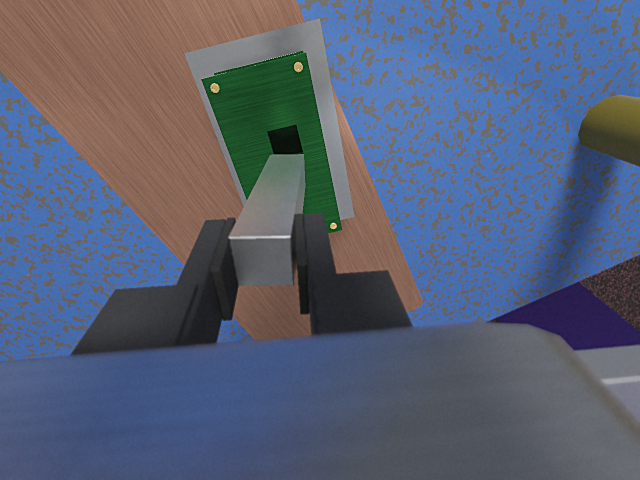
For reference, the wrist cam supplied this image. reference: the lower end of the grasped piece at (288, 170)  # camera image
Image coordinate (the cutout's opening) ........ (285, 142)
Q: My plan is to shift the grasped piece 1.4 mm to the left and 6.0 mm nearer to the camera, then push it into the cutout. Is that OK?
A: Not yet. Tilt the grasped piece's tail end 5° to the right, pivoting on its leading end. Twist it 11° anticlockwise, as seen from its tail end. Then make that move, and guide it straight in.
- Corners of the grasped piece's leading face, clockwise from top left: (270, 154), (304, 153), (305, 186), (273, 186)
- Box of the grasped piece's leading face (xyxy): [270, 153, 305, 186]
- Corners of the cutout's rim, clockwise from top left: (266, 131), (296, 124), (303, 153), (275, 160)
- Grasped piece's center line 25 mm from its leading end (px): (283, 188)
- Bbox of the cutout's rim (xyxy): [266, 124, 303, 160]
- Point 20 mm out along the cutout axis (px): (285, 153)
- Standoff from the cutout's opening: 30.2 mm
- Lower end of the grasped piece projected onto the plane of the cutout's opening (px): (288, 153)
